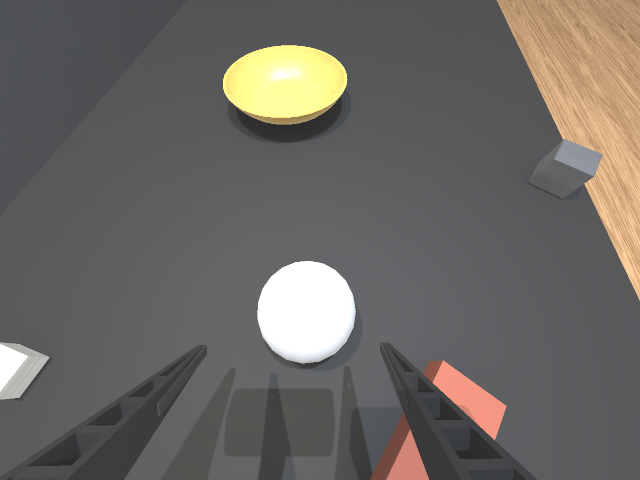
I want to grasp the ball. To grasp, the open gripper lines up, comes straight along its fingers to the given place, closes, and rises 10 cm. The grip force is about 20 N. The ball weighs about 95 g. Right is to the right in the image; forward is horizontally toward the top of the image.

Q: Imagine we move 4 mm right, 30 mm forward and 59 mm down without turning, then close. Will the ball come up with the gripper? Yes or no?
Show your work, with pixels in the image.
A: Open fingertips: [254, 309] and [363, 307]
Their height above the table: 29 mm
Way in: clear.
The fingers overlap it by 38 mm from their tips.
Width at the pads: 66 mm
Once gripped, the pads press on it head-on.
Weight: about 95 g
Center of mass: [306, 309]
The pads can hold that.
Answer: Yes
